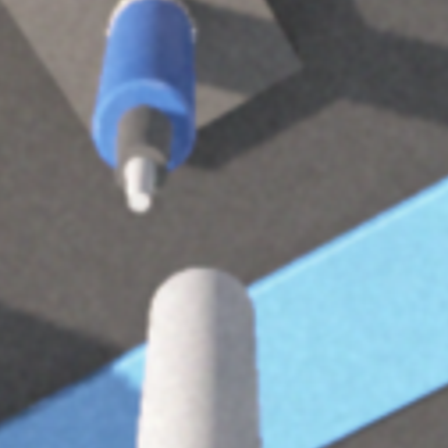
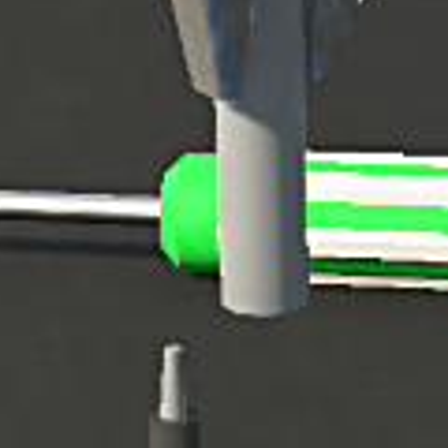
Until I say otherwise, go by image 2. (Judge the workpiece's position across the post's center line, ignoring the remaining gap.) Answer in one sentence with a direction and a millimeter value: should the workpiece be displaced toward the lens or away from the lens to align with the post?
It should be displaced 2.4 mm away from the lens.
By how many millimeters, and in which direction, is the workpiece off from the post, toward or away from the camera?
2.4 mm toward the camera
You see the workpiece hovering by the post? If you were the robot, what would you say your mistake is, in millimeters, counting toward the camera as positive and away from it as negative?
+2.4 mm
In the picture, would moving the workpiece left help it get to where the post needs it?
Yes
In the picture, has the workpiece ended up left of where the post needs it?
No
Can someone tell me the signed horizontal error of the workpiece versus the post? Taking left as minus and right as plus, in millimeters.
+10.6 mm
